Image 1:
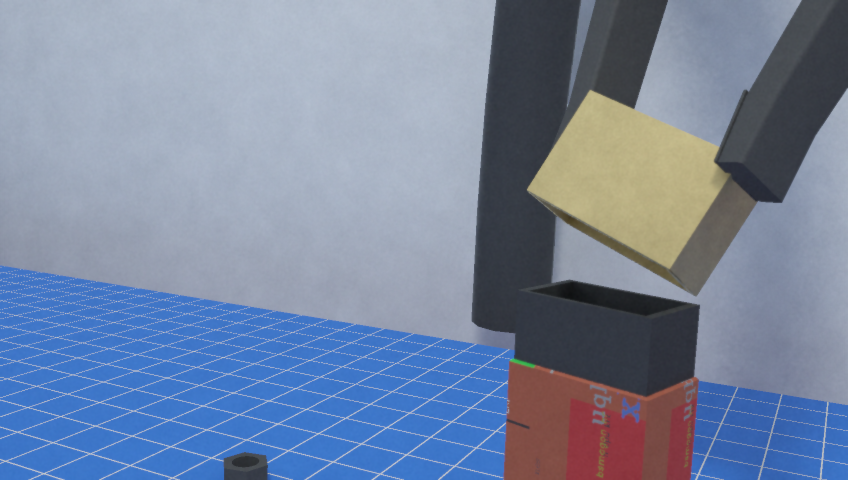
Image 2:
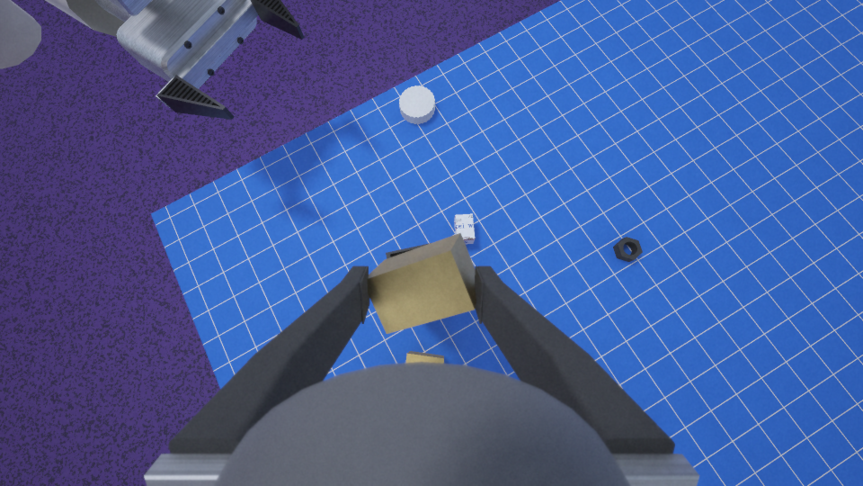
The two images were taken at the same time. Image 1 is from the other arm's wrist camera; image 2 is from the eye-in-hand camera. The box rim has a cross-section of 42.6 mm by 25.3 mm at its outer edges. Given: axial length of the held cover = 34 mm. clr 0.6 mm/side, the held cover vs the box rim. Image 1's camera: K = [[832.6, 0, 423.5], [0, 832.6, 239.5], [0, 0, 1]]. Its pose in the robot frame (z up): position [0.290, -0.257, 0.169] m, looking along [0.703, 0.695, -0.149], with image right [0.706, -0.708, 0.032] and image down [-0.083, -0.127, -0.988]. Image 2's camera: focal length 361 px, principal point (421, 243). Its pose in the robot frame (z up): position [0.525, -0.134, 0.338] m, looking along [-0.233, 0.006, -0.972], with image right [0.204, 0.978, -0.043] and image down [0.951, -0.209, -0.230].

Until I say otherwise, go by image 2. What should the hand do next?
Swing the held cover's top 12° right and 28° up in the image, pivoting on its lower end. Roll it 7° clockwise, as seen from its top. Shift the held cover 5 mm left and 6 mm up in the image. Then guide it straight on.
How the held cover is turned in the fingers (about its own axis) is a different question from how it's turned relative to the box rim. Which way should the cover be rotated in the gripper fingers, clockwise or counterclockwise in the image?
Clockwise
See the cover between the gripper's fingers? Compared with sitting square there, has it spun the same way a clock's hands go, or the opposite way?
It has spun the opposite way to a clock's hands, by 23°.
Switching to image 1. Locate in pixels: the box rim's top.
(606, 297)
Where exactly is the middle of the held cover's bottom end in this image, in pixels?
(610, 243)
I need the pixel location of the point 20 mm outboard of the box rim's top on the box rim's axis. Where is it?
(611, 225)
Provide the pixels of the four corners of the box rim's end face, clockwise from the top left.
(517, 289), (569, 279), (700, 304), (651, 318)
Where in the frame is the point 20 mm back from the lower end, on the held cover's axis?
(649, 183)
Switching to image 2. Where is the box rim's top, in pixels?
(423, 265)
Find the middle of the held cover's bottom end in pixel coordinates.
(431, 270)
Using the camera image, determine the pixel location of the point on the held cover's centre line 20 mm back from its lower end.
(423, 284)
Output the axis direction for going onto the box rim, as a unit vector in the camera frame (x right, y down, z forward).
[0.04, 0.23, 0.97]
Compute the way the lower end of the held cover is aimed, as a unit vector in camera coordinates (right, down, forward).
[0.24, -0.27, 0.93]
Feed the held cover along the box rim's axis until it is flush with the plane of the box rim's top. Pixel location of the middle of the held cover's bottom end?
(431, 274)
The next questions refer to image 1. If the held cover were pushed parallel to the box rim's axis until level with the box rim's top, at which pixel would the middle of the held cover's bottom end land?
(607, 291)
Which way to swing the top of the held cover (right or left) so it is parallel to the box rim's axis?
left
